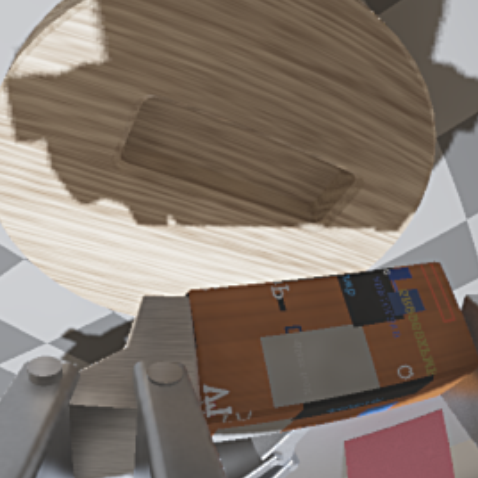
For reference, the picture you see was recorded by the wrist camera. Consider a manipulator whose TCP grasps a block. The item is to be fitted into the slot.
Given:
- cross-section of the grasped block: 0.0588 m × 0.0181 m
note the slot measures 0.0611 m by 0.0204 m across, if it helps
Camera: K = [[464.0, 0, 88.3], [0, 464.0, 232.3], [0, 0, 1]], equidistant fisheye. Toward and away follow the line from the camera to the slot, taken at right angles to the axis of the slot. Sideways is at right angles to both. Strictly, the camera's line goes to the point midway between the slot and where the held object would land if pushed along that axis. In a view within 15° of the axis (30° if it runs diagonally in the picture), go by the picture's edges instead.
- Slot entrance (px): (246, 172)
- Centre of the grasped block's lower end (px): (315, 296)
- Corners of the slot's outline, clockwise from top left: (145, 99), (361, 181), (318, 230), (116, 165)
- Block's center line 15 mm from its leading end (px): (334, 361)
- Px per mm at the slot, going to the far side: 3.0
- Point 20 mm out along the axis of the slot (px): (257, 232)
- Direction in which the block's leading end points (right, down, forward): [-0.03, -0.79, 0.62]
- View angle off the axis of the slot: 41.6°
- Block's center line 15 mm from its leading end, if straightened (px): (328, 360)
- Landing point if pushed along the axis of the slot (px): (288, 186)

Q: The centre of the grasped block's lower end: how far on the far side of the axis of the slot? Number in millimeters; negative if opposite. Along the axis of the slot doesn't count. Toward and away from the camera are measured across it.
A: +8.1

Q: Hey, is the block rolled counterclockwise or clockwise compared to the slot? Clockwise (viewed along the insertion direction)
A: Counterclockwise

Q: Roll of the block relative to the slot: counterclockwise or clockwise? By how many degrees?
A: Counterclockwise, 20.6°

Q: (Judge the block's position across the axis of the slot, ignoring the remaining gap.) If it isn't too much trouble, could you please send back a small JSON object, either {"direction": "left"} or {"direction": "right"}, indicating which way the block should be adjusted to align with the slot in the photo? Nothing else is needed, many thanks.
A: {"direction": "left"}

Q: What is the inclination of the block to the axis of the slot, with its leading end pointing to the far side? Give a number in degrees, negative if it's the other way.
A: -6.7
